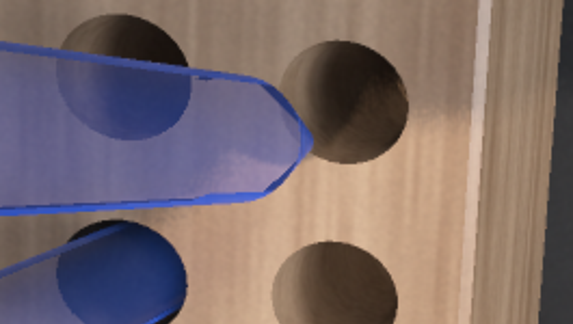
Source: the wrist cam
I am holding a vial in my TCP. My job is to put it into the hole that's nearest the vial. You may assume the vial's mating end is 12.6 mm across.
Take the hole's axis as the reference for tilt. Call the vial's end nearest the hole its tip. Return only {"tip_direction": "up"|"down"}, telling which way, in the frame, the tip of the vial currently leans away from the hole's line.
{"tip_direction": "down"}
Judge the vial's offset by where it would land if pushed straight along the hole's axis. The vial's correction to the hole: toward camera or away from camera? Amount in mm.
Toward camera, 1 mm.
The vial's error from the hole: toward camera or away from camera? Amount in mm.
Away from camera, 1 mm.
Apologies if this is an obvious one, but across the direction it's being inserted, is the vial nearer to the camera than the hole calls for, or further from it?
further
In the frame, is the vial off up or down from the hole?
down
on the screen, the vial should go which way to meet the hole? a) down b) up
b
